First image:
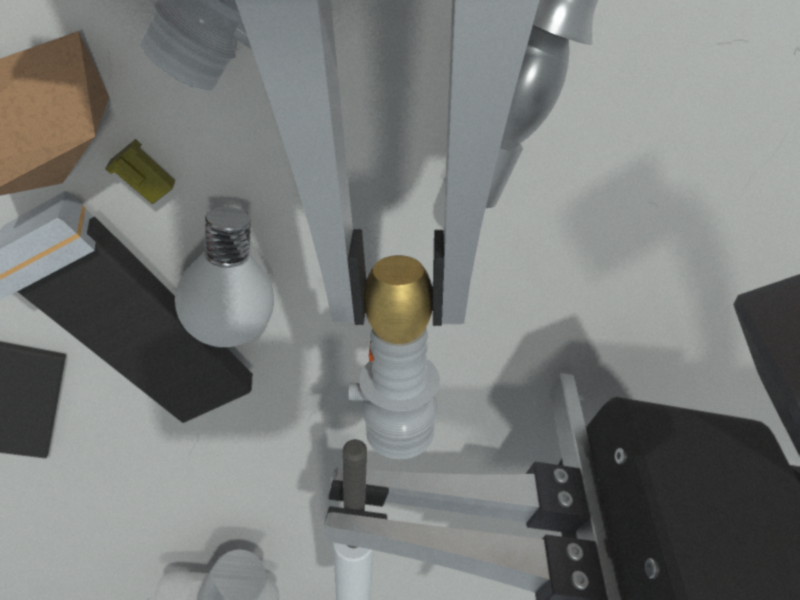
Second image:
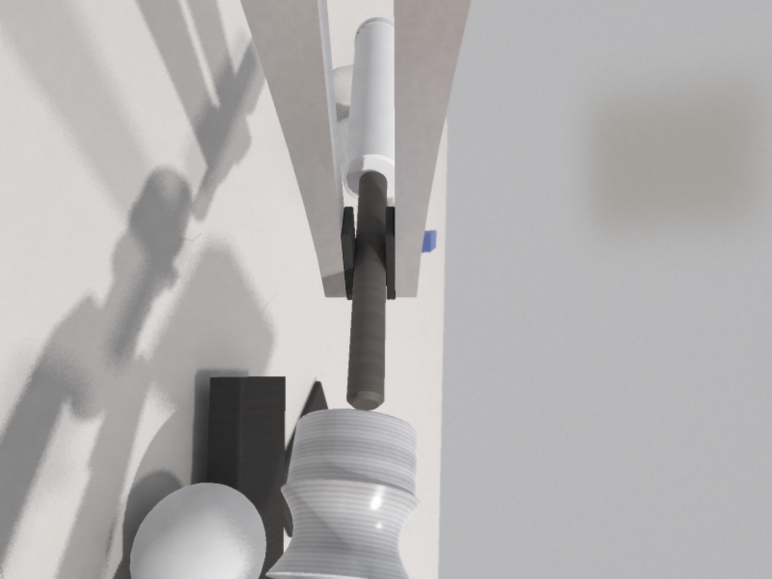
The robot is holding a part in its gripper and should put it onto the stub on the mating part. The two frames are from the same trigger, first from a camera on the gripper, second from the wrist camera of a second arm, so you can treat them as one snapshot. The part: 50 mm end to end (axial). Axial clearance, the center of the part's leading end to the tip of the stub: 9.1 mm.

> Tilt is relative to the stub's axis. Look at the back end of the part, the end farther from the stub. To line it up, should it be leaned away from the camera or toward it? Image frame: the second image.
Toward it
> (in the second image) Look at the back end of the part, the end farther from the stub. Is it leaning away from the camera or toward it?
Away
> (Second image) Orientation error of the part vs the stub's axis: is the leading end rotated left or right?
Right
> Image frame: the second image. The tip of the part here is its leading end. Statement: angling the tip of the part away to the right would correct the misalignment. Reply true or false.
false
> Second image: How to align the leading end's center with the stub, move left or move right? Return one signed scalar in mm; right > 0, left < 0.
1
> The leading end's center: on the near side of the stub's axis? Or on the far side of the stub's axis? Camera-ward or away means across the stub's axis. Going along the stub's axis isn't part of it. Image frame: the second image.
Near side
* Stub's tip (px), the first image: (354, 447)
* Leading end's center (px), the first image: (400, 430)
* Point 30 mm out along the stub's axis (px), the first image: (355, 376)
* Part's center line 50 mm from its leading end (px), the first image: (398, 271)
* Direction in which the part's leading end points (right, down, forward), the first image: [0.01, 0.77, 0.63]
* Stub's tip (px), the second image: (365, 405)
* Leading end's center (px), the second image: (357, 430)
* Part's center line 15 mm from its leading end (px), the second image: (345, 545)
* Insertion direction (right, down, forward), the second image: [0.01, -0.80, 0.60]
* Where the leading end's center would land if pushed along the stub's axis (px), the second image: (360, 372)
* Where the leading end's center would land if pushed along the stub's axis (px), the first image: (398, 450)
